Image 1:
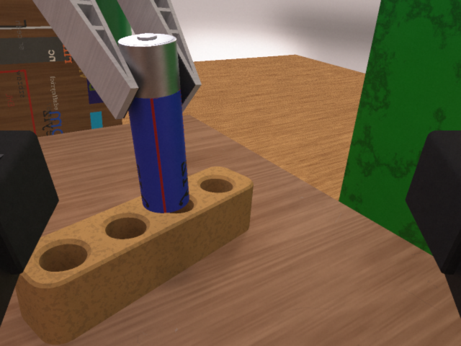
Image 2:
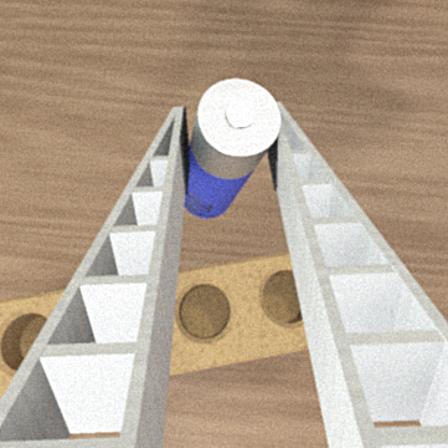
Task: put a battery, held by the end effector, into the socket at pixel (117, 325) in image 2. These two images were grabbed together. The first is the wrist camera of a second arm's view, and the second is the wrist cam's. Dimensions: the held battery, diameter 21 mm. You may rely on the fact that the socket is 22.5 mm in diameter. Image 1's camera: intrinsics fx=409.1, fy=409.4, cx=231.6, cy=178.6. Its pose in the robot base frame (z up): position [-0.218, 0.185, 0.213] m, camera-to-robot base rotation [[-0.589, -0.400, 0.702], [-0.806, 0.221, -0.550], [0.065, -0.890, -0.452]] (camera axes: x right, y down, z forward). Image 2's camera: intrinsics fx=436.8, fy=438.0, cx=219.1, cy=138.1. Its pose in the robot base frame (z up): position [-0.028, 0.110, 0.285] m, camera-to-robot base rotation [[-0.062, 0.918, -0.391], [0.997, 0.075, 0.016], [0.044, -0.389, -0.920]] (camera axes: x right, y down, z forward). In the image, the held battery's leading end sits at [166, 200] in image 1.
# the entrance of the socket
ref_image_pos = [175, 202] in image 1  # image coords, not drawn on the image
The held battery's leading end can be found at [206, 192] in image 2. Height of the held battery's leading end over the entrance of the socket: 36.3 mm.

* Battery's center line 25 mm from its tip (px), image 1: [160, 150]
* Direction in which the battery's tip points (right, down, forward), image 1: [0.02, 0.86, 0.51]
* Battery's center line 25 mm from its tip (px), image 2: [215, 172]
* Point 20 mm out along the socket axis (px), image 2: [108, 326]
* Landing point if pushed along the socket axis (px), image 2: [205, 213]
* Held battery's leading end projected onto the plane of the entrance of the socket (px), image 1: [166, 264]
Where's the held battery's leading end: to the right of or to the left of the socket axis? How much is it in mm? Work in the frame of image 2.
36.4 mm right
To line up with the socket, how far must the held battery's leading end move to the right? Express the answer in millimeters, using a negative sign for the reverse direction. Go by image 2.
-36.4
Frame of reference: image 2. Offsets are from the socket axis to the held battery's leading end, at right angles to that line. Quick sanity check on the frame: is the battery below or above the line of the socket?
Above
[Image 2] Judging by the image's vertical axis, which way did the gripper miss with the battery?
Up
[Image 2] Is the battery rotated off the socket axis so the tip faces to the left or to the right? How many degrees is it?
6° left
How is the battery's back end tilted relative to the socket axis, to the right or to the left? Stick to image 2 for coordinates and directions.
Right
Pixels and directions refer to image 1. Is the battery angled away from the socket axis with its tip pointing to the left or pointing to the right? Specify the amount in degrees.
5° right
